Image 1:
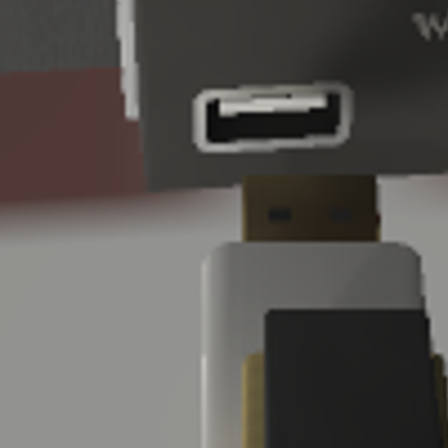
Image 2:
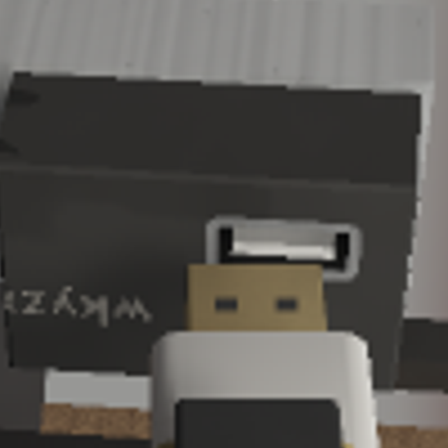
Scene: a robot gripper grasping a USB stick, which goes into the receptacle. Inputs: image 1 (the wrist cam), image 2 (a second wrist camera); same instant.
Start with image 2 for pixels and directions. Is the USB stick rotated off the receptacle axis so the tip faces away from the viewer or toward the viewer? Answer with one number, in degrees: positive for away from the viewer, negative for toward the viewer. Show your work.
If it were straight, the USB stick would be seen about 42° from end-on
It's seen about 39° from end-on
Its tail end leans 42 - 39 = 3° toward the viewer, so its tip points away from the viewer
Answer: 3
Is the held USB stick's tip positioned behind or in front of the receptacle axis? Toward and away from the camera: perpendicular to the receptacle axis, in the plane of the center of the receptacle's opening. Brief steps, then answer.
Image 2: tip at (252, 283), receptacle at (282, 249)
Image 1: tip at (308, 193), receptacle at (273, 117)
Let g be the gap along the axis, d the offset away from image 2's camera, and s the offset to the right in image 2
s ≈ -2.4 mm
In image 2 it looks 3.2 mm out along the axis: 0.65 g + 0.76 d + 0.01 s = 3.2
In image 1 it looks 7.2 mm out along the axis: 0.57 g - 0.81 d - 0.15 s = 7.2
Solving: g = 8.1 mm, d = -2.7 mm
Answer: in front
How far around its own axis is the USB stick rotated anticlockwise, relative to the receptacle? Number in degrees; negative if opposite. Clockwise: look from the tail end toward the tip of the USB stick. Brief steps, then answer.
Across its tip, its midline runs from (186, 283) to (319, 283)
Matched to the receptacle, that would run from (186, 283) to (319, 282)
So it's rolled about 0°
Answer: 0
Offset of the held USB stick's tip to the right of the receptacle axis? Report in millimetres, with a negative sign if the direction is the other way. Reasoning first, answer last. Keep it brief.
Tip at (252, 283), receptacle at (282, 249)
Gap along the axis ≈ 8.1 mm
Pushed straight in, it lands at (258, 224)
Its miss has a component of 26.3 px to the left
Scale that way ≈ 10.77 px/mm
Offset = 26.3 / 10.77 = 2.4 mm
Answer: -2.4
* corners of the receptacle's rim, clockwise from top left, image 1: (205, 99), (340, 91), (339, 135), (206, 143)
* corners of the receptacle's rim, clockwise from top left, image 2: (217, 225), (350, 233), (346, 272), (216, 264)
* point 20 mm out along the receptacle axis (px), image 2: (270, 400)
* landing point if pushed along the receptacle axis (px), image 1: (298, 141)
